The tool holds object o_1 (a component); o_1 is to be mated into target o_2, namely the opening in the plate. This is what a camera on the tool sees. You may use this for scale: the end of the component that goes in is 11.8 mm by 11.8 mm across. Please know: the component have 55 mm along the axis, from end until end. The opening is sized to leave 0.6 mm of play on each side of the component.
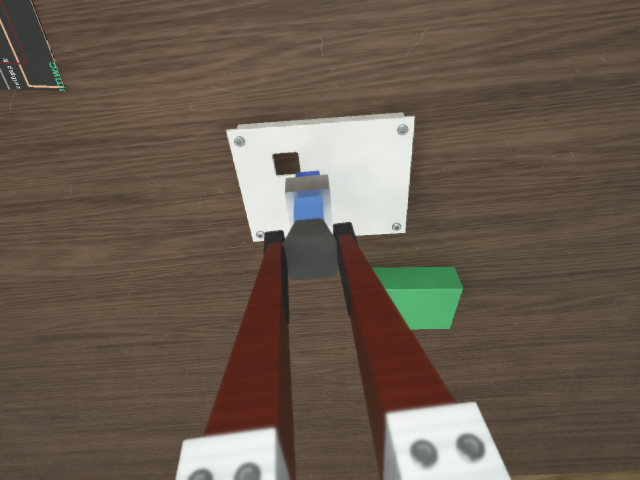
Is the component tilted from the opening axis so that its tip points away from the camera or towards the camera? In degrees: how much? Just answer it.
2 deg towards
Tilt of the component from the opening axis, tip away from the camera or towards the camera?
Towards
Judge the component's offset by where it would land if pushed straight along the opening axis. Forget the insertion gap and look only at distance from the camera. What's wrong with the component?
Too far from the camera.
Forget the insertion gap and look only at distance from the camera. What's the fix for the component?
Move it toward the camera.
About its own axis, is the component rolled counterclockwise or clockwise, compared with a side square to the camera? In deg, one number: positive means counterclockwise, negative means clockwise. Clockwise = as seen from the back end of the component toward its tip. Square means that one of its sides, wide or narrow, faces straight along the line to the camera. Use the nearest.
4
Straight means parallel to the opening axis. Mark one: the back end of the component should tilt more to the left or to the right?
left
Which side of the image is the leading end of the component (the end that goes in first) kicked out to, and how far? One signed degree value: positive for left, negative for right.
3°
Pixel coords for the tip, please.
(308, 181)
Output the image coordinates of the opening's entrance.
(286, 164)
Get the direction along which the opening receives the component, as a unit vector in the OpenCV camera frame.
[0.00, -0.63, 0.78]
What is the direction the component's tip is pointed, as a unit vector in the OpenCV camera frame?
[-0.04, -0.66, 0.75]
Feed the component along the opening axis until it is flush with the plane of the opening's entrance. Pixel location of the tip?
(308, 171)
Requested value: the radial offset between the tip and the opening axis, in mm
11.7
